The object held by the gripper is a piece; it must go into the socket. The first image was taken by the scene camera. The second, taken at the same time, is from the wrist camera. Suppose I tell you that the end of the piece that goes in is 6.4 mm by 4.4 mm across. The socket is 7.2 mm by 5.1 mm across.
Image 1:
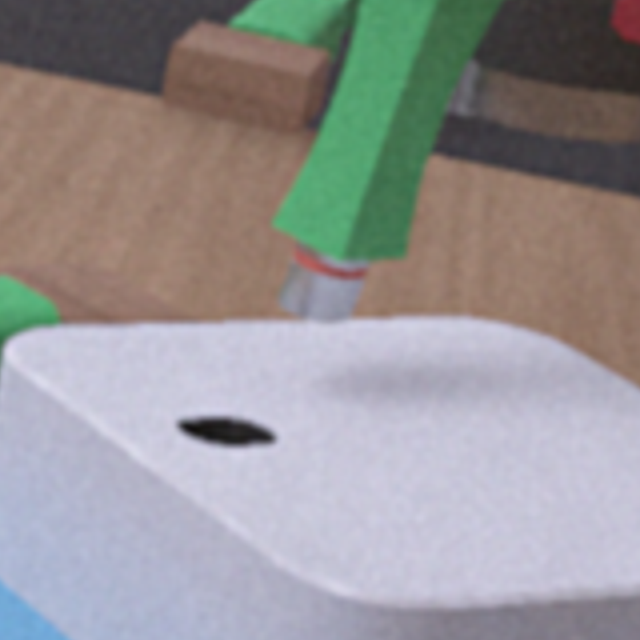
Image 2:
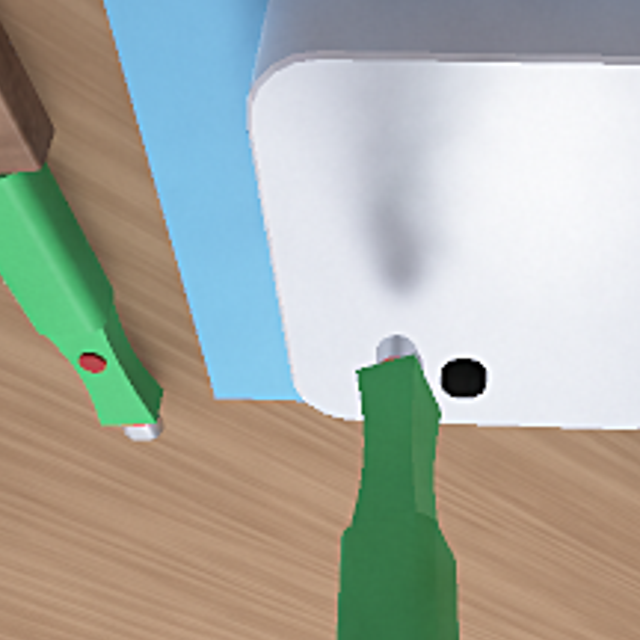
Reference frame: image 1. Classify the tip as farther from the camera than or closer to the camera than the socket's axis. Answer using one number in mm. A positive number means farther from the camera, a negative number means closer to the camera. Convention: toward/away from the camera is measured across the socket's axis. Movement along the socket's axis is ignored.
12

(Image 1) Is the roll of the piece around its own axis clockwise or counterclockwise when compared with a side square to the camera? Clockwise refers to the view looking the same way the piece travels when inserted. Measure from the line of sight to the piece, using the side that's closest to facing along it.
clockwise

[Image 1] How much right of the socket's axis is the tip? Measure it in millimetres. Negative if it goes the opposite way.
4

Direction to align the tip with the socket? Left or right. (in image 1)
left

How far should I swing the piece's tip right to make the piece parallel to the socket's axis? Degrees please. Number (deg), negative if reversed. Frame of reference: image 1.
9

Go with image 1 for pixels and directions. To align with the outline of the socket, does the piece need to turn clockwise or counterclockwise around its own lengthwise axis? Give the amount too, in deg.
19 degrees clockwise

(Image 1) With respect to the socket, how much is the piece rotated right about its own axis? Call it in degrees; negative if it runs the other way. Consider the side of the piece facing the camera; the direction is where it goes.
19

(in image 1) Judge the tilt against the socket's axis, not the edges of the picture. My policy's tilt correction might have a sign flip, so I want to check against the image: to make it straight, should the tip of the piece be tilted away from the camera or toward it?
The tip should be tilted away from the camera.

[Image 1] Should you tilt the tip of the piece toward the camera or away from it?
away
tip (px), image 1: (313, 310)
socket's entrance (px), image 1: (226, 431)
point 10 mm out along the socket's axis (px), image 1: (253, 298)
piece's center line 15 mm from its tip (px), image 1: (383, 122)
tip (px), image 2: (399, 356)
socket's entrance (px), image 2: (463, 379)
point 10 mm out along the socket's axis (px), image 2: (460, 446)
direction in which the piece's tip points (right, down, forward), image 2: [0.00, -0.78, 0.62]
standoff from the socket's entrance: 6 mm
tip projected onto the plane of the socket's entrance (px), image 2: (403, 313)
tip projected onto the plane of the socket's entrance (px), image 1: (297, 389)

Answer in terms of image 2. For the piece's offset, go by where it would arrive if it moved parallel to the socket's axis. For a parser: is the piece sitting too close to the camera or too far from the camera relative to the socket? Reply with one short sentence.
It is too close to the camera.

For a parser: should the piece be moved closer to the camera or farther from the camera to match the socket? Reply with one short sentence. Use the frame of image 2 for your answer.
It should be moved farther from the camera.
